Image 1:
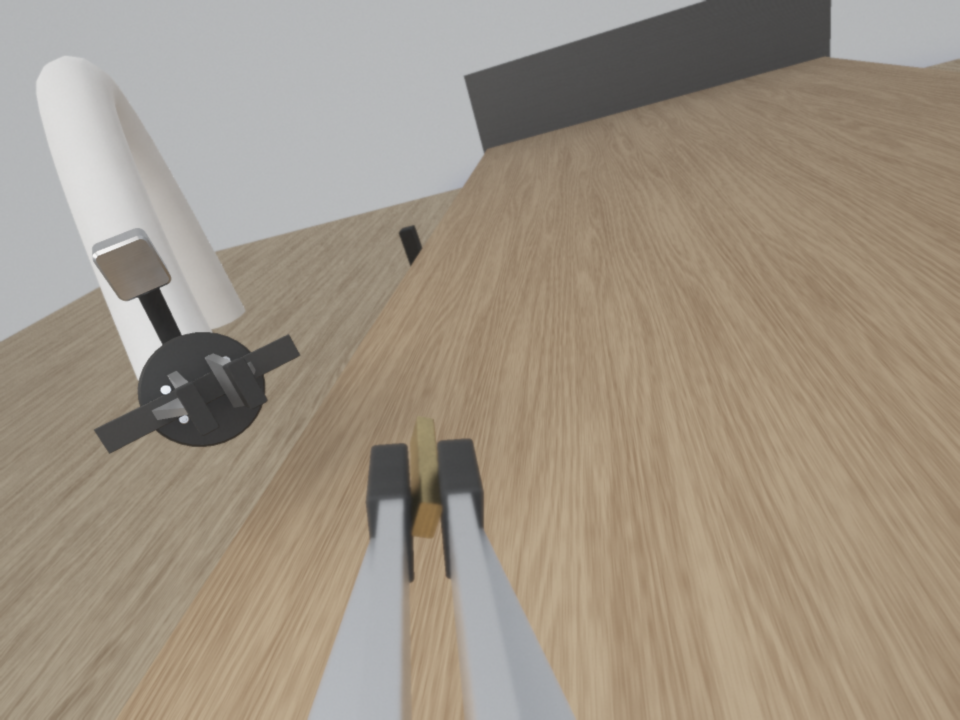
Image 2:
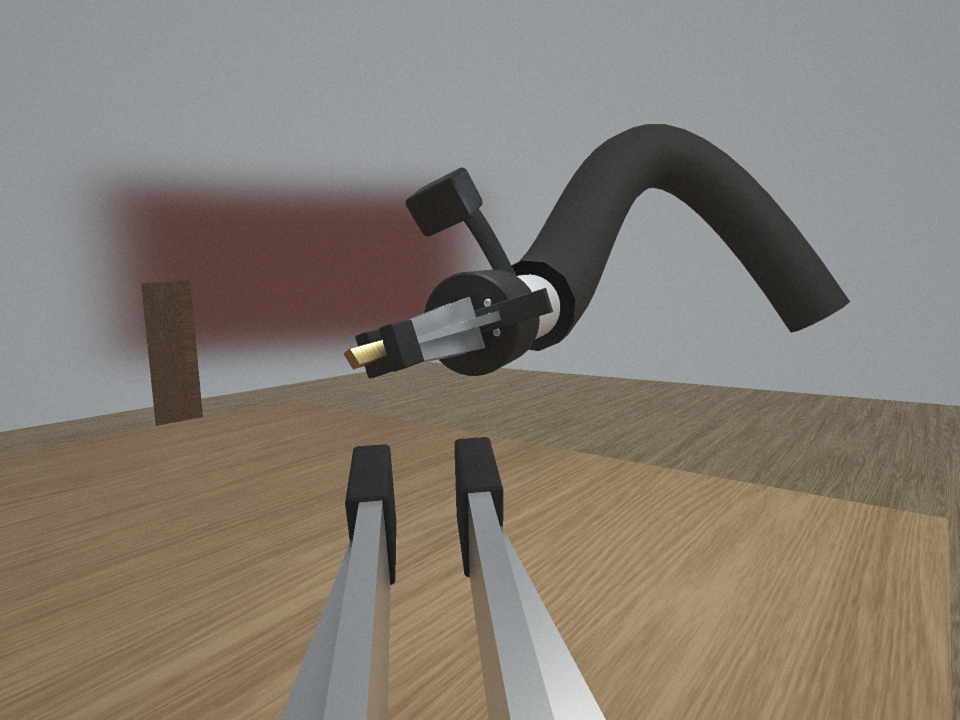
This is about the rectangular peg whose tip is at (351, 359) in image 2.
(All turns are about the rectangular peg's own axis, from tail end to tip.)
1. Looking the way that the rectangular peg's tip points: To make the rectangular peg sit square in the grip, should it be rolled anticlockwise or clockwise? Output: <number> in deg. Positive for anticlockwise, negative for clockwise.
+17
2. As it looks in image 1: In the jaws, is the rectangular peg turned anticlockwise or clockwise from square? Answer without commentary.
Clockwise
